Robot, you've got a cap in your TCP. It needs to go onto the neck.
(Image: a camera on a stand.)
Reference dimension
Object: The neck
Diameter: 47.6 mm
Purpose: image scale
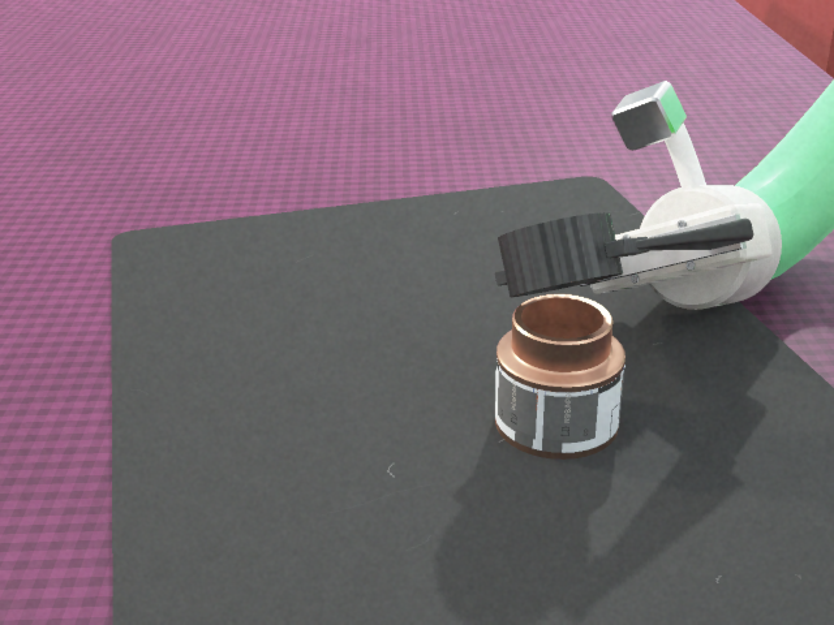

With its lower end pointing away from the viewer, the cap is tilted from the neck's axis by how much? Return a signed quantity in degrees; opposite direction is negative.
-30.3
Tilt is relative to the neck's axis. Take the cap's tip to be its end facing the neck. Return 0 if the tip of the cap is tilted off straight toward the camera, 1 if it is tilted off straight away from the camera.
0
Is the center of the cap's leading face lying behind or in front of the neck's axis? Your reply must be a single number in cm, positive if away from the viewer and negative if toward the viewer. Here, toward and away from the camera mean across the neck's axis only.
0.2
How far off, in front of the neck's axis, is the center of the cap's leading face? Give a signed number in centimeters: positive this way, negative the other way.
-0.2
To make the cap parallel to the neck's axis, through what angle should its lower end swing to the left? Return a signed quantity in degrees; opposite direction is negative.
14.9
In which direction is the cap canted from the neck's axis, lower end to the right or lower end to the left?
Right
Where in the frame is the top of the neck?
(562, 317)
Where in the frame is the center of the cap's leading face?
(566, 285)
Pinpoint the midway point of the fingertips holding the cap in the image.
(556, 263)
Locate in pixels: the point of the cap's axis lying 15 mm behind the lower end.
(559, 254)
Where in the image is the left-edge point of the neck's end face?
(514, 314)
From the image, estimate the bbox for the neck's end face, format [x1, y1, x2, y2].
[514, 294, 610, 342]
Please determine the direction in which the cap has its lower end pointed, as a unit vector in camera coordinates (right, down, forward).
[0.20, 0.98, -0.04]
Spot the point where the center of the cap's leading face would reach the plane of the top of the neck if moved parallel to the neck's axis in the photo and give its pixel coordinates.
(564, 315)
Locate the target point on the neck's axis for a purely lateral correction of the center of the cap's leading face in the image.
(564, 287)
